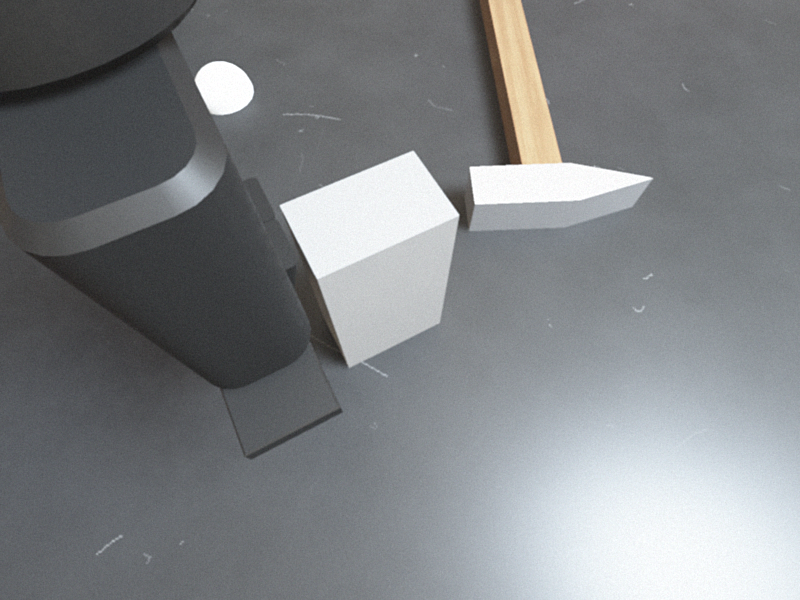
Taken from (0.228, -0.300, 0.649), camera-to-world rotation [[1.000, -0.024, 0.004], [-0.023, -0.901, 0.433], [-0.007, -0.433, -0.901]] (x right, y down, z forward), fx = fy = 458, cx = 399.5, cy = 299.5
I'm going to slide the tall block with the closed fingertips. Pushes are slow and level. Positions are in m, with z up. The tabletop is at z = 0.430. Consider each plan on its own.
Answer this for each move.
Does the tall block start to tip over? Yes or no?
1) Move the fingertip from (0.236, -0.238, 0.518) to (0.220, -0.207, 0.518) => Yes
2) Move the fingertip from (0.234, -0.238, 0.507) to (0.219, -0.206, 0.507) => Yes
